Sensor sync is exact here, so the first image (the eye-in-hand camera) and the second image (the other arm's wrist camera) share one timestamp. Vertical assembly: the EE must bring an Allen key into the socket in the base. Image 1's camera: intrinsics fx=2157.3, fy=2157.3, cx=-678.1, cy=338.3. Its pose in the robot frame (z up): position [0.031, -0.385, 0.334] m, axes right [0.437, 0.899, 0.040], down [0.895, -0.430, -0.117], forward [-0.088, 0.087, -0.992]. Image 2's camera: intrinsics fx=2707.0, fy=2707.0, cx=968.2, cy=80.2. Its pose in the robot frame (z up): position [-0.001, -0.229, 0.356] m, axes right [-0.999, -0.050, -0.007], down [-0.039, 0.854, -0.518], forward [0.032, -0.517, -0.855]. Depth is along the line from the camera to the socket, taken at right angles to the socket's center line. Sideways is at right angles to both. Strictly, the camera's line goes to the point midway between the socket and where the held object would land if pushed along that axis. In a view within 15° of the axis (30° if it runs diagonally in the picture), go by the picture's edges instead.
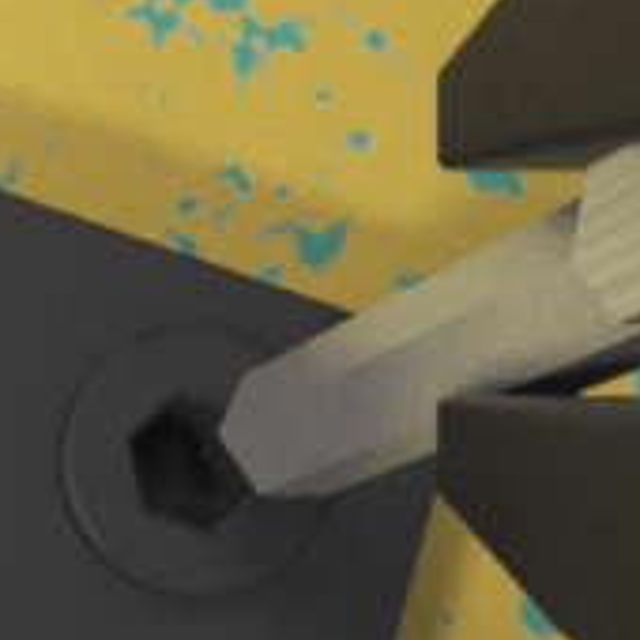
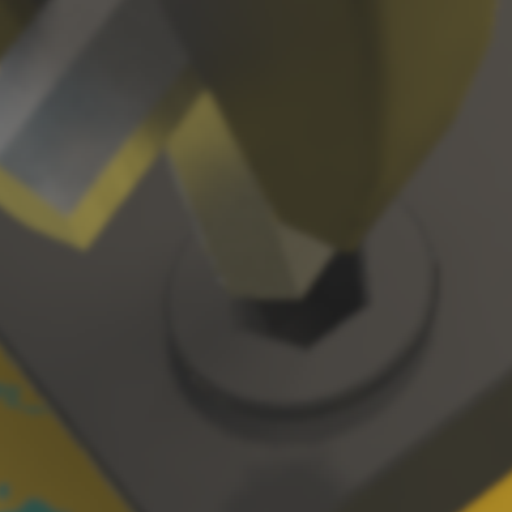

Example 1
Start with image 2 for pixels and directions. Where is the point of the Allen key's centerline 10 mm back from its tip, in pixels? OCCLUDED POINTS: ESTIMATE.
(253,193)

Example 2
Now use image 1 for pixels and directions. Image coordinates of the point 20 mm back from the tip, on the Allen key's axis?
(452,357)

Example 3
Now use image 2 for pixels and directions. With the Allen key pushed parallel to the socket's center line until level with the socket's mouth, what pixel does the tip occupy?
(301,305)

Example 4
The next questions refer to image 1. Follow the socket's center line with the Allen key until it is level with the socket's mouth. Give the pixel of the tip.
(216,446)

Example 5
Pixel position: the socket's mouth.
(199,462)

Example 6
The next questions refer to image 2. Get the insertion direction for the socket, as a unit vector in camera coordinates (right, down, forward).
[0.01, 0.52, 0.86]

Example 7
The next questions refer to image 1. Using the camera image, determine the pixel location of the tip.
(280,437)

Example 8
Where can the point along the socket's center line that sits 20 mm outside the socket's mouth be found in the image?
(336,443)

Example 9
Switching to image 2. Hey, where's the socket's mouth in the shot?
(299,284)

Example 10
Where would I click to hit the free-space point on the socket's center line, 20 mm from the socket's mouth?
(234,149)

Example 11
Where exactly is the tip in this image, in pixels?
(270,244)

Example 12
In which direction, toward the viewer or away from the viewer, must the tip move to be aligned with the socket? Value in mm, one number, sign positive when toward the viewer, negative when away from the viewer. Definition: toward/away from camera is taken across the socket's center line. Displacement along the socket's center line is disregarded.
-1.7

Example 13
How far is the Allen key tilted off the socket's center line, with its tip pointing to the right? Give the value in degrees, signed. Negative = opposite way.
-2

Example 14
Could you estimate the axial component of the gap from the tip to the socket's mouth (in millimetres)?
9.7

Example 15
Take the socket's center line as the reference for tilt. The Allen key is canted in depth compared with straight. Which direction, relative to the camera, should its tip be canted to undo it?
Toward the camera

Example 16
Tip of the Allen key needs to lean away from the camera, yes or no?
No

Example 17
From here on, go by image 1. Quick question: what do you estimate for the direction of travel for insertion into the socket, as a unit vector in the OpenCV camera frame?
[-0.04, 0.12, 0.99]

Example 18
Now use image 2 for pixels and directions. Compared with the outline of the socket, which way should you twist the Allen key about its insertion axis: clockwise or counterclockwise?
Twist it clockwise.

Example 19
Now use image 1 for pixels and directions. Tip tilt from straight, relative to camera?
5° toward the camera.

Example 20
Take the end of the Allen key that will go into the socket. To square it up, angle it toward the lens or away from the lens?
Away from the lens
